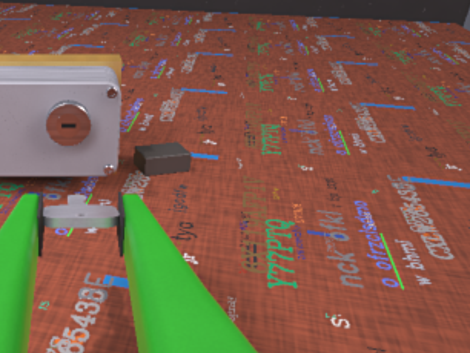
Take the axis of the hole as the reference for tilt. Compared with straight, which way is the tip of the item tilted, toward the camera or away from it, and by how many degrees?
Away from the camera, 19.5°

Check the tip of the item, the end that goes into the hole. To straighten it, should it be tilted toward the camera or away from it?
Toward the camera

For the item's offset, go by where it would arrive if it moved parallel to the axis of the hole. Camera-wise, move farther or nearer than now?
Nearer

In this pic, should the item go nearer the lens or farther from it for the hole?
Nearer

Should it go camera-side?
Yes.

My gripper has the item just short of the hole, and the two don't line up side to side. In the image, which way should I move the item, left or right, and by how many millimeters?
Left, 4.2 mm

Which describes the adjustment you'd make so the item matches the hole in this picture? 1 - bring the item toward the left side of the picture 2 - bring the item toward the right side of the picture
1

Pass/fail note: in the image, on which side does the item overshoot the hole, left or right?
Right
